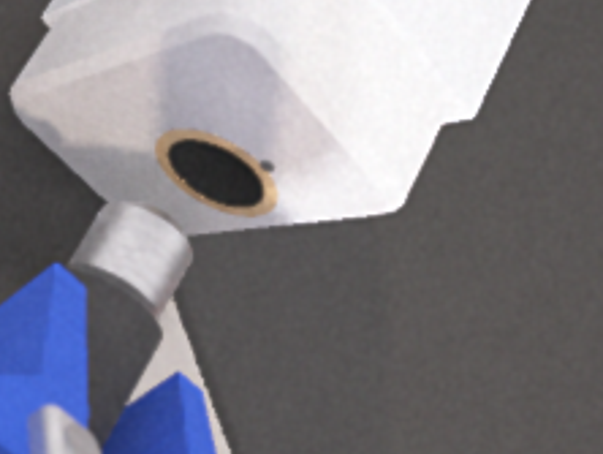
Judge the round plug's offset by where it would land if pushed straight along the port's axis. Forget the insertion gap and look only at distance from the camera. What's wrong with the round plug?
Too far from the camera.
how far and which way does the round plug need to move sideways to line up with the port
4.0 mm right
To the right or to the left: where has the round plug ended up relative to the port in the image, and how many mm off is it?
To the left, 4.0 mm
